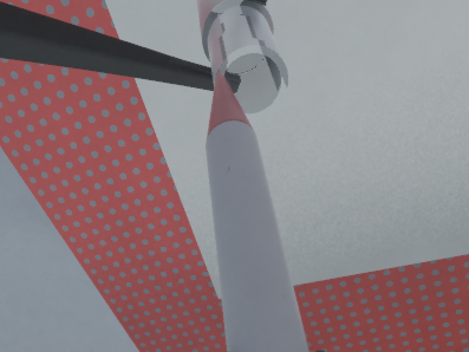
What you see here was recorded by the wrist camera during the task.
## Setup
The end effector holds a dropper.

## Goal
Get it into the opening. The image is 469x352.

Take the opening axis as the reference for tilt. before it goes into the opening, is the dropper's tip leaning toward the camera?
yes
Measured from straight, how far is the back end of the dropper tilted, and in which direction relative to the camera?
2°, away from the camera
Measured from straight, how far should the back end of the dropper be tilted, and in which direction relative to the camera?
2°, toward the camera
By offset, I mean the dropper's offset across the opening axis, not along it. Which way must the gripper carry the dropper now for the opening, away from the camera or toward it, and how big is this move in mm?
Away from the camera, 5 mm.
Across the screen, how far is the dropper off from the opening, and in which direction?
7 mm to the left
